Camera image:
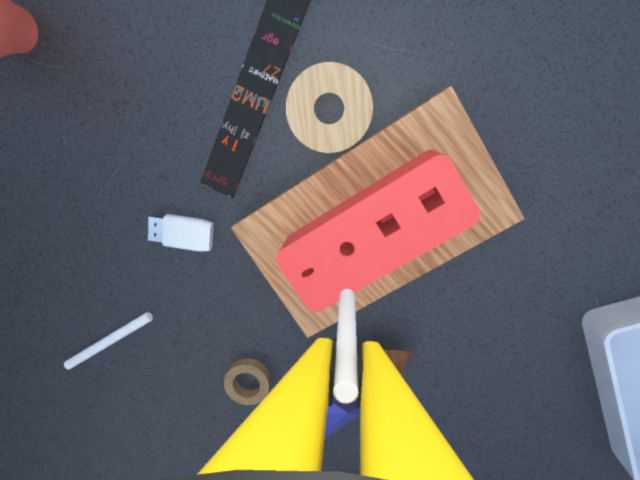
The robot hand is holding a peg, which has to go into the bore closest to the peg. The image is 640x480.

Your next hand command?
Tilt the peg's tail end 4° away from the camera, pivoting on its tip. Shift the peg 0.002 m left and 0.006 m towards the camera. Then slide it straight in.
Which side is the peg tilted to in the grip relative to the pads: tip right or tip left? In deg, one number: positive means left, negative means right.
+1
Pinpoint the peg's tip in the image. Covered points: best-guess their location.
(347, 295)
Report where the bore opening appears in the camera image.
(347, 249)
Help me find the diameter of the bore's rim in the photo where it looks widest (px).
15 px
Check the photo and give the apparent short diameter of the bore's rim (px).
14 px
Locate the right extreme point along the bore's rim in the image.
(354, 250)
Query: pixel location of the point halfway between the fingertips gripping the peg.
(347, 355)
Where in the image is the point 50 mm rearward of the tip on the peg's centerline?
(346, 355)
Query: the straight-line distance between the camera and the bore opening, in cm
21.2 cm
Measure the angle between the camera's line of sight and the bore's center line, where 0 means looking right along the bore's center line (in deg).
17°
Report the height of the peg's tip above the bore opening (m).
0.042 m
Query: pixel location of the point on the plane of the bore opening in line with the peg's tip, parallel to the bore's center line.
(349, 261)
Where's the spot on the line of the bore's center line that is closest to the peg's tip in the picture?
(343, 281)
